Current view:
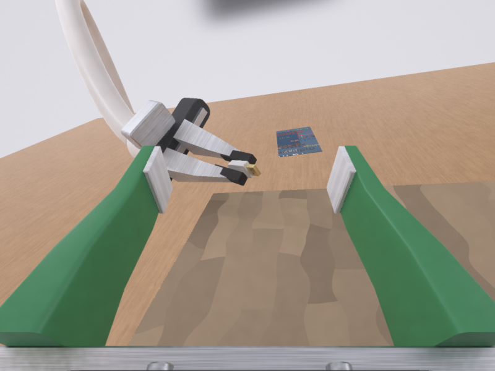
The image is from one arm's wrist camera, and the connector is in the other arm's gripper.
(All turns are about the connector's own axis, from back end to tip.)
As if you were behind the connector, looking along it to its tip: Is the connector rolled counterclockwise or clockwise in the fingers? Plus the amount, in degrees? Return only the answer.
Counterclockwise, 17 deg
